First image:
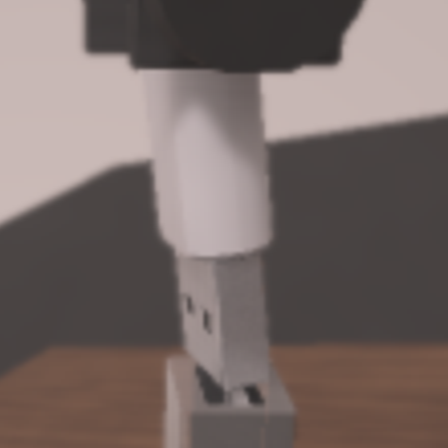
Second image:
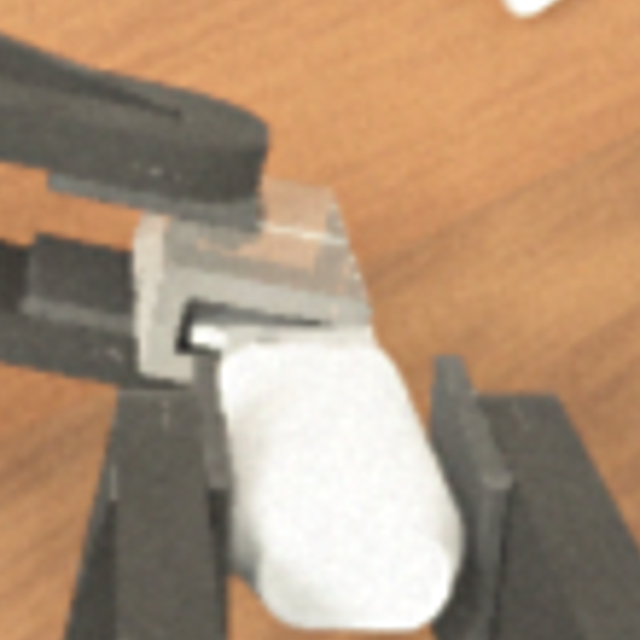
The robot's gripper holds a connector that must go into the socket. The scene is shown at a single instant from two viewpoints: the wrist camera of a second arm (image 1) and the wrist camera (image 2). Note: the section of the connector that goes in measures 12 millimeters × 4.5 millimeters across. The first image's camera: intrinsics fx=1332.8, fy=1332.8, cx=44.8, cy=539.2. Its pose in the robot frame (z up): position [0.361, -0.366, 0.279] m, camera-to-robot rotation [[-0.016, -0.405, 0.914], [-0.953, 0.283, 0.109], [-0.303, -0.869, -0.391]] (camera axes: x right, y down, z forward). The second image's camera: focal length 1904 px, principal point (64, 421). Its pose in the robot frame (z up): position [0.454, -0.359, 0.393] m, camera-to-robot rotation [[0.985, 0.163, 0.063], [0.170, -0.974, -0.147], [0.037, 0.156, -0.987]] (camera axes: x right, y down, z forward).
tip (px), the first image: (227, 365)
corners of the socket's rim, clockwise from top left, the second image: (186, 296), (337, 325), (321, 381), (172, 352)
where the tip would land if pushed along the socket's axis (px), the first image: (226, 372)
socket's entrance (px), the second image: (254, 339)

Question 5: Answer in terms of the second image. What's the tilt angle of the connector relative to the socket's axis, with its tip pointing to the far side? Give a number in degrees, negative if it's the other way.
9
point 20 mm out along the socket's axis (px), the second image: (275, 450)
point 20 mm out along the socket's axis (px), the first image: (240, 157)
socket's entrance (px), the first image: (228, 383)

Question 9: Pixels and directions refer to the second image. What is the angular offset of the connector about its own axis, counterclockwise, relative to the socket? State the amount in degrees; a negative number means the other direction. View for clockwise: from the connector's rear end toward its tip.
12

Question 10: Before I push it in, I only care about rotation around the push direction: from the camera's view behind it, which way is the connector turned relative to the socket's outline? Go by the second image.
Counterclockwise
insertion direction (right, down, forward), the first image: [0.00, 0.91, 0.41]
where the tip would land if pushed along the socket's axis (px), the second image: (295, 350)
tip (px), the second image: (296, 353)

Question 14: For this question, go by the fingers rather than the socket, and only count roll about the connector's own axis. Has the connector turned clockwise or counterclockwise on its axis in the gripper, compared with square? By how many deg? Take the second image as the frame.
0 degrees
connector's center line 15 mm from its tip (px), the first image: (212, 206)
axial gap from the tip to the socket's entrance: 0.7 mm

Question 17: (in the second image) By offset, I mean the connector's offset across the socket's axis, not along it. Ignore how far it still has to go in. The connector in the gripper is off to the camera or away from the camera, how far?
Away from the camera, 1.7 mm.

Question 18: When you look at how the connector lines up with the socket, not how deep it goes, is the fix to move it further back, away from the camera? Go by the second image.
No

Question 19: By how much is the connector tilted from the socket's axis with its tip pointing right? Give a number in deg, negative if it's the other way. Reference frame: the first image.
8

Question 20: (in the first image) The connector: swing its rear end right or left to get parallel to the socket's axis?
right
